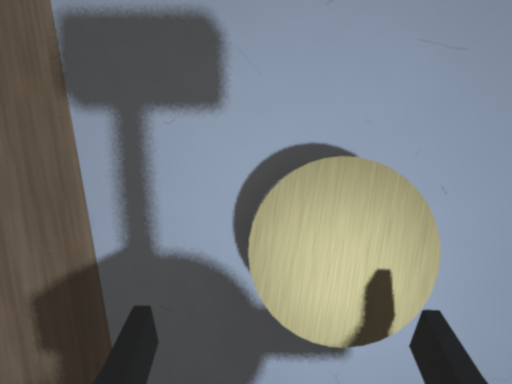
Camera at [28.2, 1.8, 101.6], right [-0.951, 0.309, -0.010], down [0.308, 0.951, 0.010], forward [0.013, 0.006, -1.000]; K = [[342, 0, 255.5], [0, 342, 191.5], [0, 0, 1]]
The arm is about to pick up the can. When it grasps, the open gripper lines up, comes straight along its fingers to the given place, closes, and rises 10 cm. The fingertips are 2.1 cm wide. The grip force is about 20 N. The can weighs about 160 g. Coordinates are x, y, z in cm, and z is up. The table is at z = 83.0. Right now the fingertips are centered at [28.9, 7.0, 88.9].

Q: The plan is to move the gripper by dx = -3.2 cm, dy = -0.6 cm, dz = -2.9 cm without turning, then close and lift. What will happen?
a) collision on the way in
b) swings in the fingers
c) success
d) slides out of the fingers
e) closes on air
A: c

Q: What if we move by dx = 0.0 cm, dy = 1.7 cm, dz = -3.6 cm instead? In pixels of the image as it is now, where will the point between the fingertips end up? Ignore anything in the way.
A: [290, 330]

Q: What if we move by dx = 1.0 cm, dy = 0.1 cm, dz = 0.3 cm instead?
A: [260, 341]

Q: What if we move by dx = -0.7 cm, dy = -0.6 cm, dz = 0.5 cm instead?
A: [298, 312]
